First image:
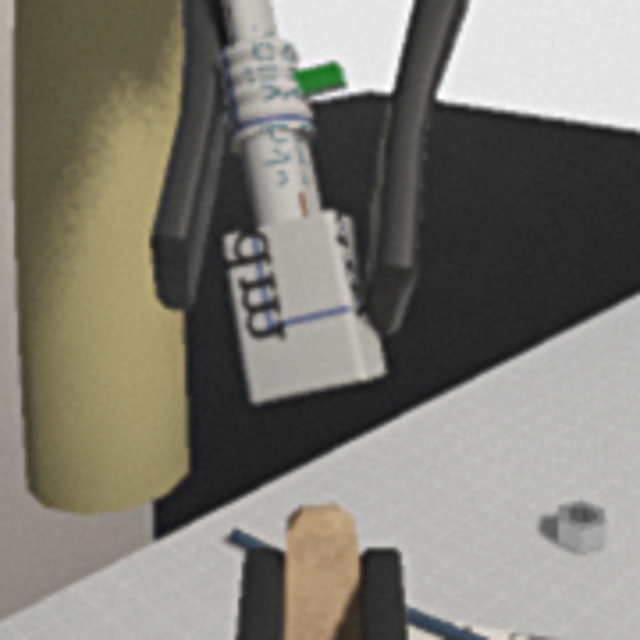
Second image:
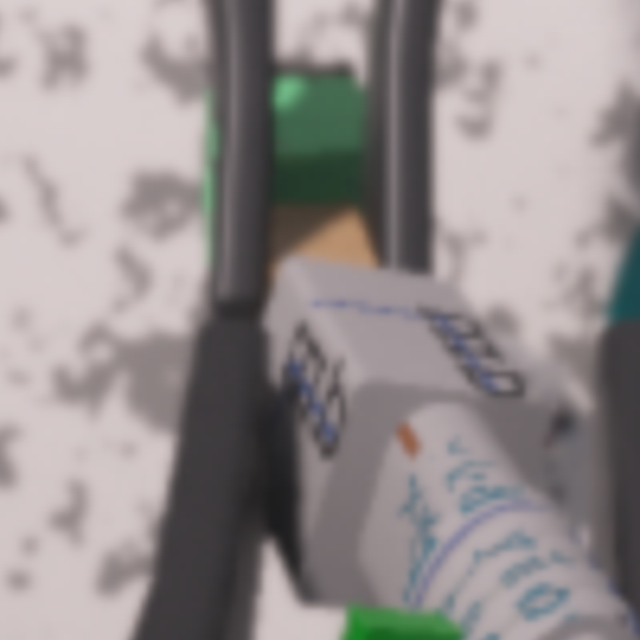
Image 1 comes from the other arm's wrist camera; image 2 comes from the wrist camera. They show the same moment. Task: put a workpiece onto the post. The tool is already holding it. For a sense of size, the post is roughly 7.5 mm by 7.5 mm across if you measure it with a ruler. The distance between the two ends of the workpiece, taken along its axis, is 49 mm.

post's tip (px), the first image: (320, 508)
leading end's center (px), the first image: (320, 389)
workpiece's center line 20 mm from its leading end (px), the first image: (286, 206)
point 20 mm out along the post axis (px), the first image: (317, 316)
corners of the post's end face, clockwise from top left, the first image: (301, 505), (338, 503), (340, 512), (301, 514)
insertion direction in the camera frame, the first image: [0.02, 0.98, -0.18]
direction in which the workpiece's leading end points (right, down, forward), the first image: [0.21, 0.94, -0.29]
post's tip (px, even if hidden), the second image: (329, 344)
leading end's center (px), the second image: (345, 362)
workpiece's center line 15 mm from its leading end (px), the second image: (414, 480)
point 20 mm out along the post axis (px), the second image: (357, 453)
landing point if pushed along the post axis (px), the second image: (328, 301)
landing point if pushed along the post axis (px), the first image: (322, 515)
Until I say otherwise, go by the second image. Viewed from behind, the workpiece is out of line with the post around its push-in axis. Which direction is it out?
Clockwise
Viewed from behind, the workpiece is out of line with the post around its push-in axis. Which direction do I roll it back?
Counterclockwise
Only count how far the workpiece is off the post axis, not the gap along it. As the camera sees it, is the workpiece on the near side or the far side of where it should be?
the near side
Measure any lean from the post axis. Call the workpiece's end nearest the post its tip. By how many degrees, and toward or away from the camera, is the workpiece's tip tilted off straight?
10 degrees, toward the camera.
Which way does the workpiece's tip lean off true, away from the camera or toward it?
Toward
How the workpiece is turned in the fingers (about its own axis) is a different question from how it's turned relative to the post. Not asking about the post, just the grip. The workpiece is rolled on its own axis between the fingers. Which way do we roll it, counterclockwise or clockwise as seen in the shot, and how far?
Counterclockwise, 16°
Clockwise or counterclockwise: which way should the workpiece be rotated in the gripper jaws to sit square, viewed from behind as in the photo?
Counterclockwise
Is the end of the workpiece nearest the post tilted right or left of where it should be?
left
